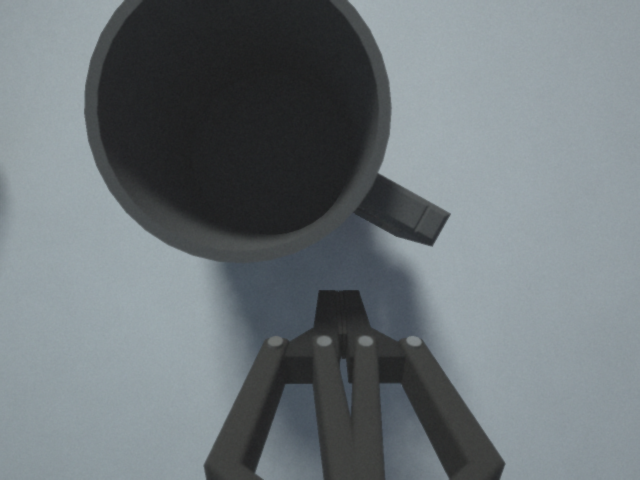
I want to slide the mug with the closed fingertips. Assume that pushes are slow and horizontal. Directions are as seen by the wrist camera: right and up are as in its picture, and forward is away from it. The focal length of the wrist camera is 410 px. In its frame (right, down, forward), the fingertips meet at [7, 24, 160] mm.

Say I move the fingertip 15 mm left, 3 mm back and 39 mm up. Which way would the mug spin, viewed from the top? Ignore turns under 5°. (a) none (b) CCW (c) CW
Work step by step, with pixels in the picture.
The push goes from [338, 302] to [299, 202].
In the picture, it goes mostly up.
The center of mass is at [275, 150]. Projected to the push's height, it's at [272, 146].
The push's line passes through the center of mass.
Pushing up, through the center of mass, slides it with almost no turn.
Answer: a

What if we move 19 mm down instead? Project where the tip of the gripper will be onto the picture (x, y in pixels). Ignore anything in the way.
[338, 351]

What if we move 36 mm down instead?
[338, 395]

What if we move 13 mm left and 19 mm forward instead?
[306, 295]
